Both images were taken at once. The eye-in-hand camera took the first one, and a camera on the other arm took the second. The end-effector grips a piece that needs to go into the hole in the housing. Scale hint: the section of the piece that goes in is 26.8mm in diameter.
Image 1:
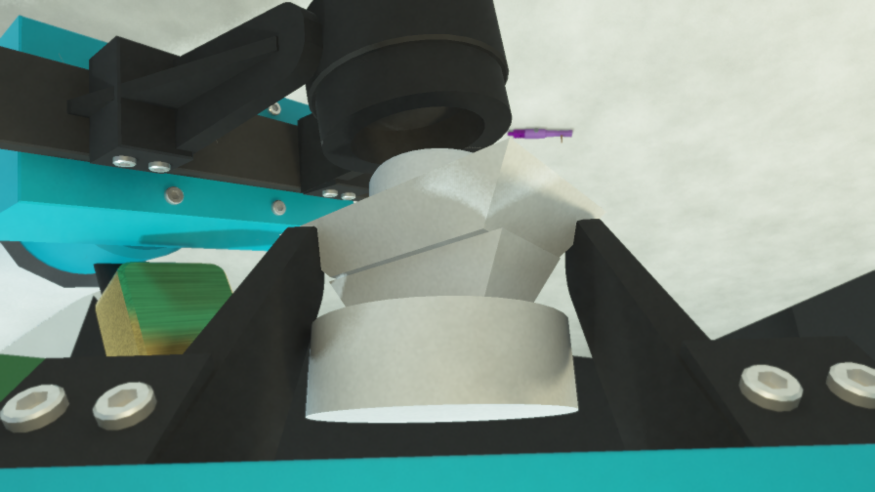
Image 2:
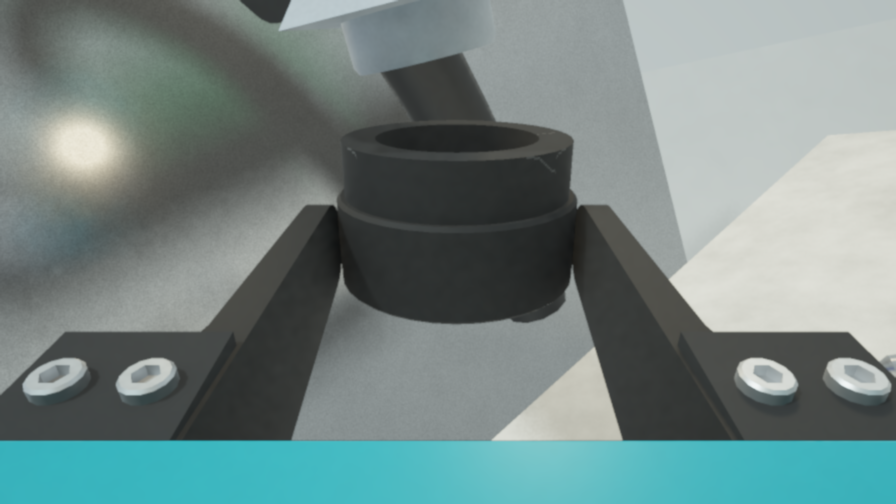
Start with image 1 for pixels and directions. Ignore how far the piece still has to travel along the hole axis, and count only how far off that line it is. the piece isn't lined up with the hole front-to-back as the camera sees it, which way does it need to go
back, away from the camera
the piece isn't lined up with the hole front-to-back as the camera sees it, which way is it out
forward, toward the camera
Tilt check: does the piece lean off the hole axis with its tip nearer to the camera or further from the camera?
Further
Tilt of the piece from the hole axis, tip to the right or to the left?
Right
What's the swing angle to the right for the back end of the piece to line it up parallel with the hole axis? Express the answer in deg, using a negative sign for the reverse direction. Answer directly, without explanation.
+8.6
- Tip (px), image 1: (437, 181)
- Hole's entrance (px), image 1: (418, 139)
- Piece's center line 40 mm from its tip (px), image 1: (441, 387)
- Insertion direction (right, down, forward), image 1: [-0.18, -0.97, 0.19]
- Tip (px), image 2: (426, 58)
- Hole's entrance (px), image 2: (457, 136)
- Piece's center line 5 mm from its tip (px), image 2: (419, 29)
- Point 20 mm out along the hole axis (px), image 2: (457, 17)
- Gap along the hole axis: 13.2 mm
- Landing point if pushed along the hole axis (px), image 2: (427, 130)
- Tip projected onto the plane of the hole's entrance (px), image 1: (425, 120)
